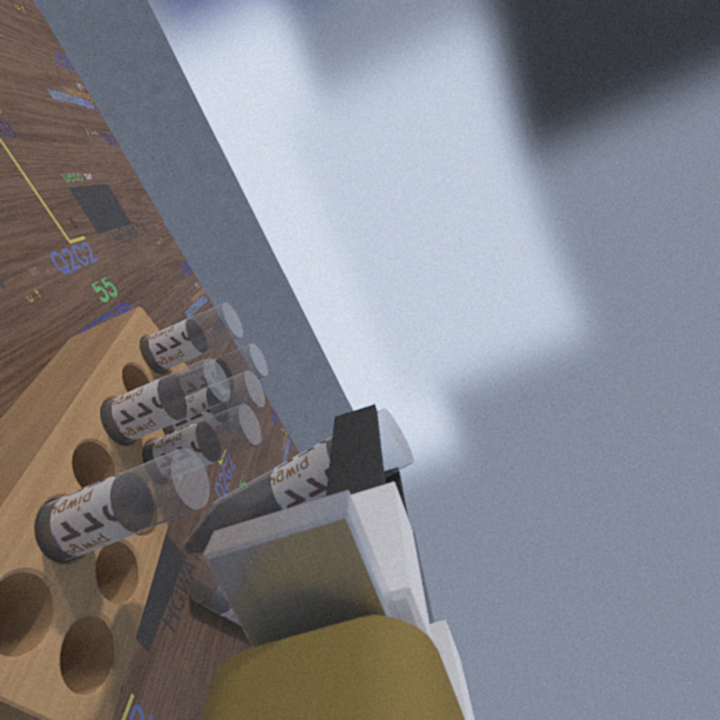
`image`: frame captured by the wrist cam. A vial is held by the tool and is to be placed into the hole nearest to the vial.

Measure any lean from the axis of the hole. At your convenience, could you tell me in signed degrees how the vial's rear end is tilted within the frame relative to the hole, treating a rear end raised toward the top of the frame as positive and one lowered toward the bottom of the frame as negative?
+7°

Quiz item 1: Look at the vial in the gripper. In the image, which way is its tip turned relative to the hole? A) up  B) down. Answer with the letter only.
B

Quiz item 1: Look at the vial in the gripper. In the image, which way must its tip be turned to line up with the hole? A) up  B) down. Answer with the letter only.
A

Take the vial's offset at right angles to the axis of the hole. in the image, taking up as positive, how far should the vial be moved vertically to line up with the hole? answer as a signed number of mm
+1 mm

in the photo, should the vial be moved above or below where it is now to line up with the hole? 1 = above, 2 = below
1

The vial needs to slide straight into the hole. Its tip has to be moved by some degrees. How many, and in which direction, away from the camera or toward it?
4 degrees, toward the camera.

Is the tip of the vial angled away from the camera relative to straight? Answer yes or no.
yes
